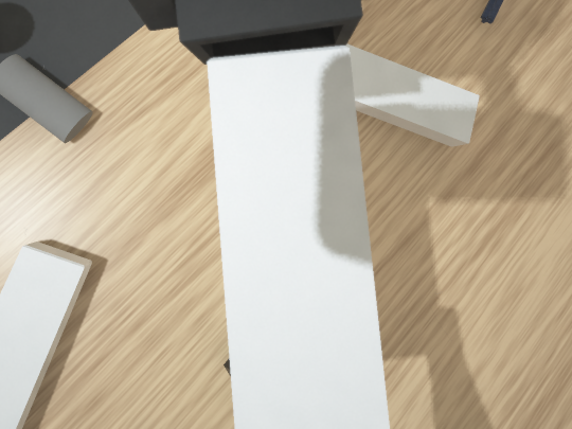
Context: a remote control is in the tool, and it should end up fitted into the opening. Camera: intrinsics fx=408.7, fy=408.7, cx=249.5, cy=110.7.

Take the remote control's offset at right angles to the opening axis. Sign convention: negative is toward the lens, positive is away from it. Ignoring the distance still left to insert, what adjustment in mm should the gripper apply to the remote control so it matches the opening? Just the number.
2.4
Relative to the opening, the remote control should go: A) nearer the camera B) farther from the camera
B
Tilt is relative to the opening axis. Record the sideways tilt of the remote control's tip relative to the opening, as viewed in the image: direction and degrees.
Right, 2°
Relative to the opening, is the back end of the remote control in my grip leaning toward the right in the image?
No
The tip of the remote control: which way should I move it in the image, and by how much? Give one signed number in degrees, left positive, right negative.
2°
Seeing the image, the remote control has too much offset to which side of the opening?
The right
